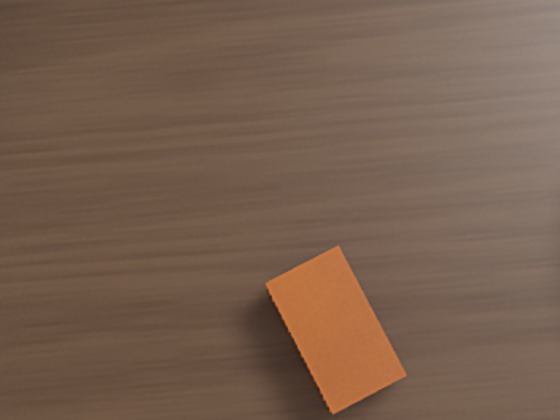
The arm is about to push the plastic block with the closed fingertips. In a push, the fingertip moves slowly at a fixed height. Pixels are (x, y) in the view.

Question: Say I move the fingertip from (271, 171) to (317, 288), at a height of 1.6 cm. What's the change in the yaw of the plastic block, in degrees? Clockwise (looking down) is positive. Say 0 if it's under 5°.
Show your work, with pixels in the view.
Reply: In the view, it goes mostly down.
The center of mass is at (334, 331).
The push's line passes through the center of mass.
Pushing down, through the center of mass, slides it with almost no turn.
Answer: 0
